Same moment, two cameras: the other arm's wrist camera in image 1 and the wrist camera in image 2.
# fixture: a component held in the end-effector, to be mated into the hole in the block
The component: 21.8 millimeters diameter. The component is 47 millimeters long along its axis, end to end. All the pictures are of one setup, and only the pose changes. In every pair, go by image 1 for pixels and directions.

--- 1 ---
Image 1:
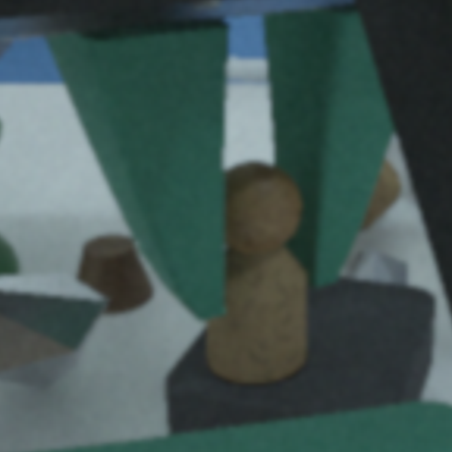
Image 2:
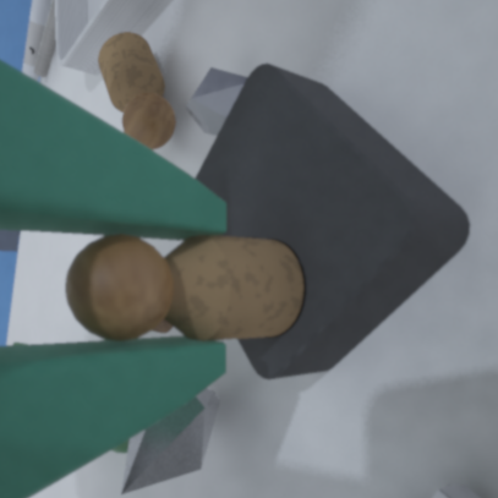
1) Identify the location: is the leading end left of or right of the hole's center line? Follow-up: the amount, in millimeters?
0.0 mm
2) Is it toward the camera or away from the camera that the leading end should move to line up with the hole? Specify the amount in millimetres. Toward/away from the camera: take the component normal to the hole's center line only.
0.0 mm
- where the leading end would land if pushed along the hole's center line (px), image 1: [257, 357]
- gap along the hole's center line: 0.2 mm

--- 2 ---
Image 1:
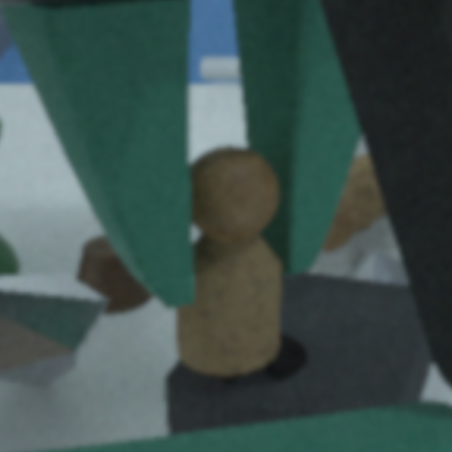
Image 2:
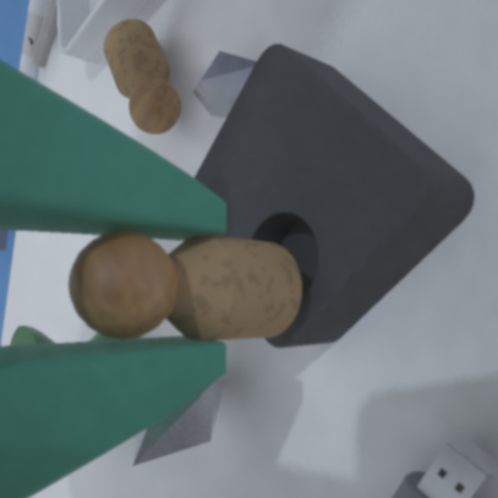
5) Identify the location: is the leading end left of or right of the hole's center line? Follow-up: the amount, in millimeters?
6.3 mm left
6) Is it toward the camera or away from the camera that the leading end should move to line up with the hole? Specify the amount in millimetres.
3.3 mm away
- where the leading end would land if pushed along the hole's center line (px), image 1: [228, 367]
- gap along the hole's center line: 5.2 mm

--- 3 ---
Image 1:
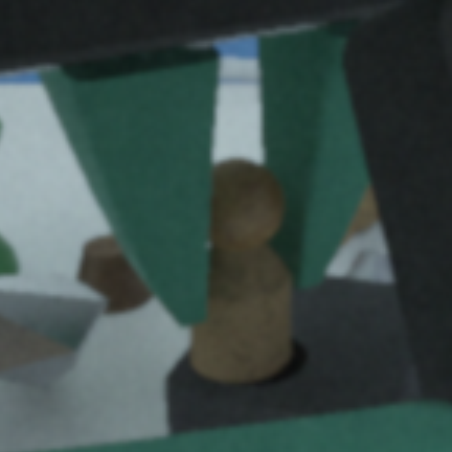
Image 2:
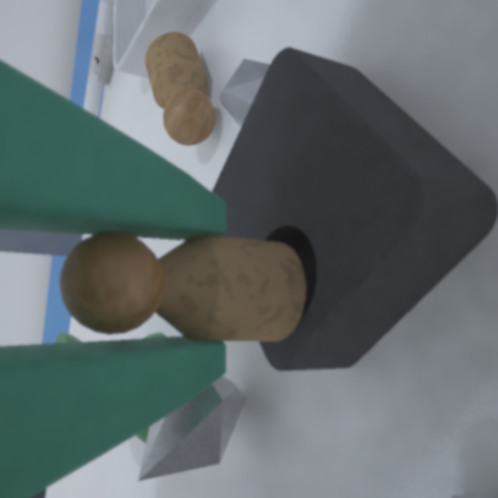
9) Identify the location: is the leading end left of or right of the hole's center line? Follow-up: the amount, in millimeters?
3.7 mm left
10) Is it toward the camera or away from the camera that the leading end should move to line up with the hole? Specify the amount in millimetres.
0.5 mm away
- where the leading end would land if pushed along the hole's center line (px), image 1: [241, 359]
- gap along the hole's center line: 1.0 mm
